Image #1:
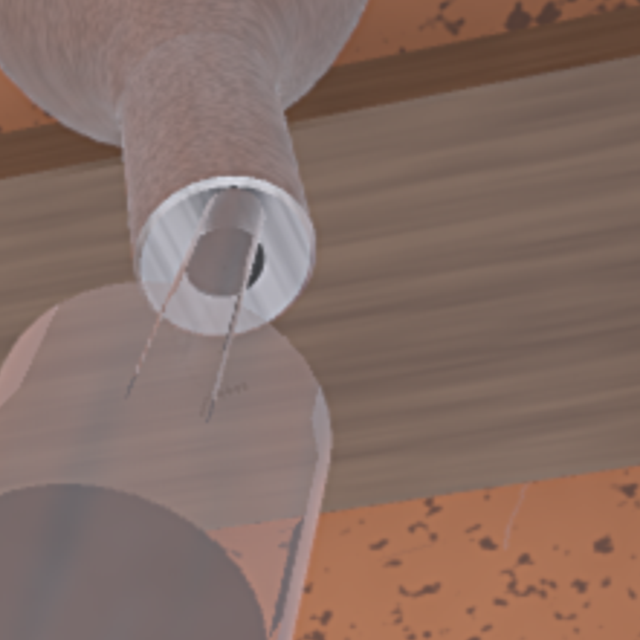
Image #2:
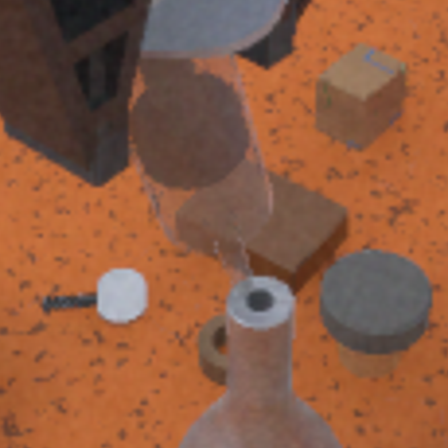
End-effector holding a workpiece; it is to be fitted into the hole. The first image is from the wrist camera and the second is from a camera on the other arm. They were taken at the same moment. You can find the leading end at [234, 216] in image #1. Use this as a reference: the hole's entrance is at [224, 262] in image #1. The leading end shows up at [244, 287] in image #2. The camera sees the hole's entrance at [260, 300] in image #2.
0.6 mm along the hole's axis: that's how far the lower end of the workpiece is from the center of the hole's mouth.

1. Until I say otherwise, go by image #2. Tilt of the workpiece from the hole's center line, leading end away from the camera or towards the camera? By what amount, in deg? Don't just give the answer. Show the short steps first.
Leading end at [244, 287]
50 mm back along its center line: [173, 86]
If it were straight, that would be at [240, 30]
The difference has a component of 45.4 px towards the camera
At about 5.01 px/mm, that's 45.4 / 5.01 = 9.1 mm
Its tail end leans asin(9.1 / 50) = 10° that way, so its leading end points away from the camera
Answer: away, 10°

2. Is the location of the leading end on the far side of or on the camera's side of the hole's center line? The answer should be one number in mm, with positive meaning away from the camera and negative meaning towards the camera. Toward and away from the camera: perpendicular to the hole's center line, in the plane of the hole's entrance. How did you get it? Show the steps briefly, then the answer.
Image #2: leading end at [244, 287], hole at [260, 300]
Image #1: leading end at [234, 216], hole at [224, 262]
Let g be the gap along the axis, d the offset away from image #2's camera, and s the offset to the right in image #2
s ≈ -2.5 mm
In image #2 it looks 2.0 mm out along the axis: 0.64 g + 0.77 d + 0.01 s = 2.0
In image #1 it looks -2.5 mm out along the axis: 0.5 g - 0.36 d + 0.79 s = -2.5
Solving: g = 0.5 mm, d = 2.2 mm
Answer: +2.2
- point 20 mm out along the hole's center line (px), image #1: [258, 461]
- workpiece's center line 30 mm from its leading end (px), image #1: [128, 517]
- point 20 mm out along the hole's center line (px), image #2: [260, 210]
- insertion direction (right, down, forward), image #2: [-0.01, 0.50, 0.86]
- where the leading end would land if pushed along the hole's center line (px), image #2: [244, 289]
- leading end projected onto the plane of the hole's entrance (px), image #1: [233, 211]

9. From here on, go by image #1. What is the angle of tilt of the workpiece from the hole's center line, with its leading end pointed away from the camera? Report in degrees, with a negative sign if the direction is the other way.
+4

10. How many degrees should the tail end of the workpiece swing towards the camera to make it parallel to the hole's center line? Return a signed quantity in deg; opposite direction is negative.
-4
